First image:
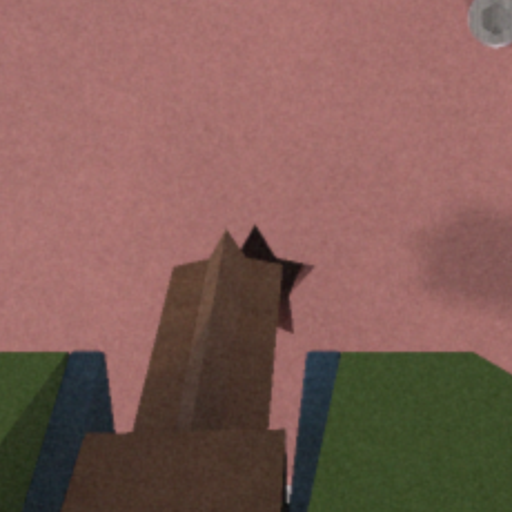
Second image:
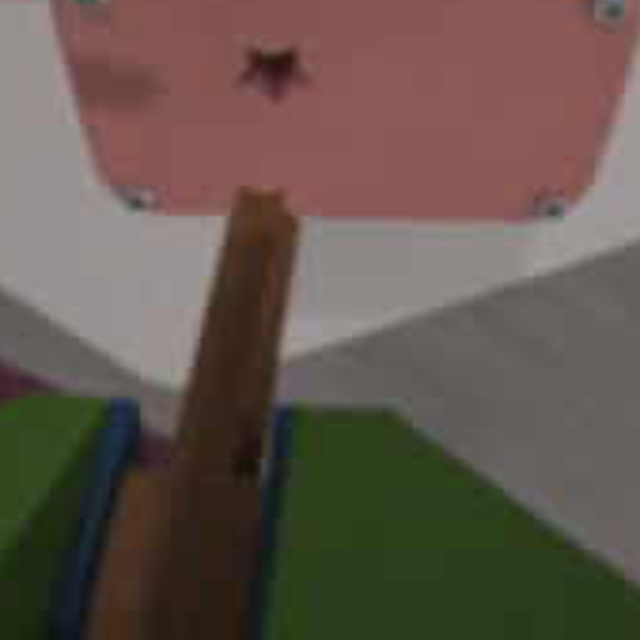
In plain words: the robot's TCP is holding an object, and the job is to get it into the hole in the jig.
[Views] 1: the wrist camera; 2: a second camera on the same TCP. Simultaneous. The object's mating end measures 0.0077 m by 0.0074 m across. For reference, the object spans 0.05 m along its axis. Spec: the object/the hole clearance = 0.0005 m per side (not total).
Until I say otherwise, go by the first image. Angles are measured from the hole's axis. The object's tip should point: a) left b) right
b
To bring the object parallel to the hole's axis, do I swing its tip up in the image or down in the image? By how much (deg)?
down, 9°
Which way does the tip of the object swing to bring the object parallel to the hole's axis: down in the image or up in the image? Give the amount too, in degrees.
down, 9°
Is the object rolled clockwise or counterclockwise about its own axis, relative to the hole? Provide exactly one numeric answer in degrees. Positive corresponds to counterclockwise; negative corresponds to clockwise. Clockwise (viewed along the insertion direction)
0
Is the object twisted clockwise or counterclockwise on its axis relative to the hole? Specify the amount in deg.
0°
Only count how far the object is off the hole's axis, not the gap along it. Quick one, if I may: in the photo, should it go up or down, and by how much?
Down, 3.8 mm
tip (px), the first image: (228, 282)
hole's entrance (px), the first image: (256, 284)
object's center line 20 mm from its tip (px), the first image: (209, 399)
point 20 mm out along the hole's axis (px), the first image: (225, 344)
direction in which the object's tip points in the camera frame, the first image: [-0.06, -0.34, 0.94]
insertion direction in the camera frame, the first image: [0.00, -0.18, 0.98]
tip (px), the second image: (264, 211)
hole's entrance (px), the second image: (272, 74)
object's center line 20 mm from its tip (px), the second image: (232, 361)
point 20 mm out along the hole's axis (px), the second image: (258, 209)
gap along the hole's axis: 1.70 cm
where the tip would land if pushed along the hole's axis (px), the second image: (275, 98)
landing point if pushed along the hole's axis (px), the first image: (254, 238)
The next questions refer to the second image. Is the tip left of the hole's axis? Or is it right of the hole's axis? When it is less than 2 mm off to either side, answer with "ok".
ok
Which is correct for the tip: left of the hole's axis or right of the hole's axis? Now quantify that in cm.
right, 0.05 cm
